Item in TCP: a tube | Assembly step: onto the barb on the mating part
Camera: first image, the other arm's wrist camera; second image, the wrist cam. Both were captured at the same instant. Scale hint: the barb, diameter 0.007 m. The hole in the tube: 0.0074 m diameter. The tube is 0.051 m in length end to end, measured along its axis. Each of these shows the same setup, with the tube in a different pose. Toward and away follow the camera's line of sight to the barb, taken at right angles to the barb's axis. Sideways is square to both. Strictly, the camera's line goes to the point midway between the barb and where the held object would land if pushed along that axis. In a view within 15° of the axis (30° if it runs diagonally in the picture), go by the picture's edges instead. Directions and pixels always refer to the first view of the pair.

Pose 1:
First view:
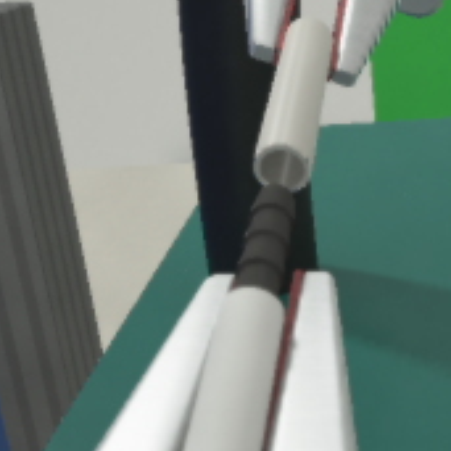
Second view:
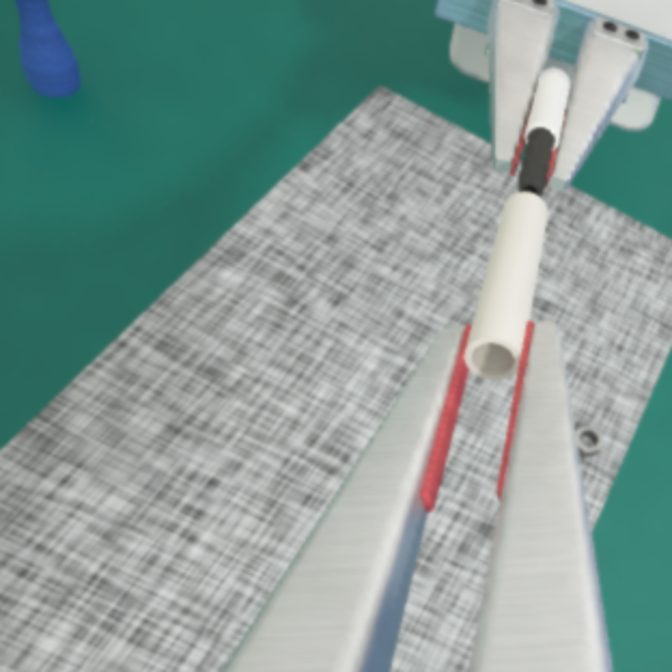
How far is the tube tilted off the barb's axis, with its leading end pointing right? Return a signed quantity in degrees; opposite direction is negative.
0.0
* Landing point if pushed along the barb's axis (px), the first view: [276, 198]

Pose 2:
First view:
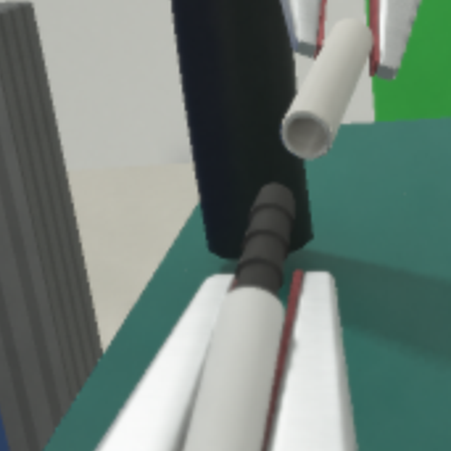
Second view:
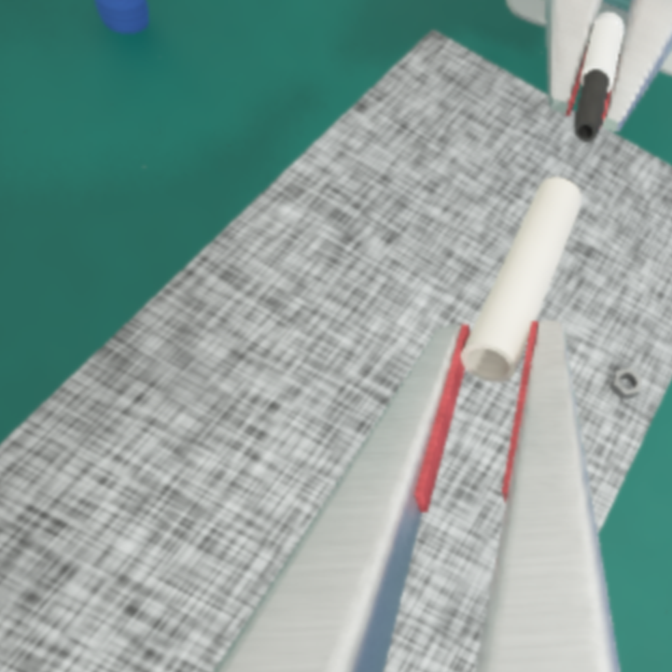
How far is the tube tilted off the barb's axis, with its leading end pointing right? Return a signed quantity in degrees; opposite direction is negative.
-6.8
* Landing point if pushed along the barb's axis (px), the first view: [291, 214]

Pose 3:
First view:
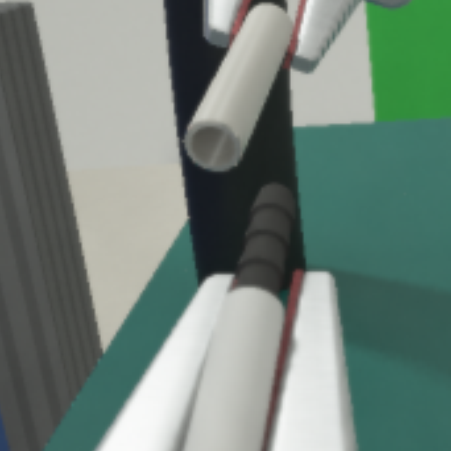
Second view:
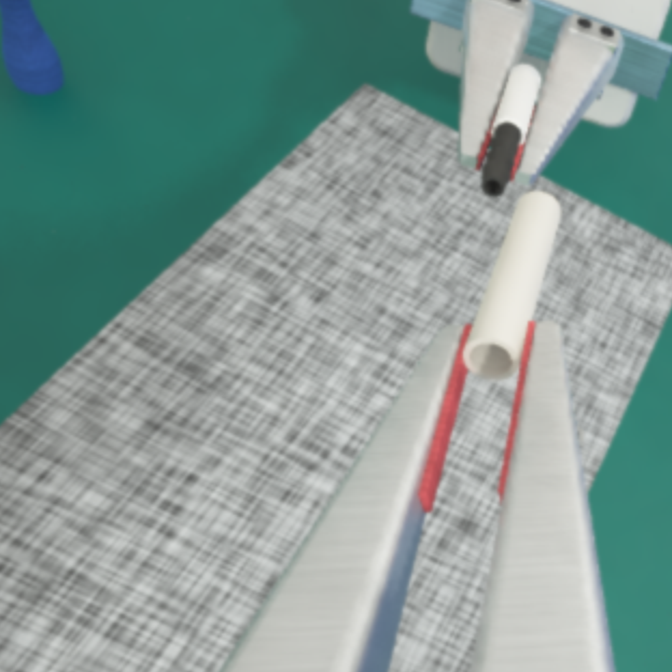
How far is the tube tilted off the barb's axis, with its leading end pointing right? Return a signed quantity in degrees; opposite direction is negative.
-3.7
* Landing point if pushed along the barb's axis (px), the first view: [201, 180]
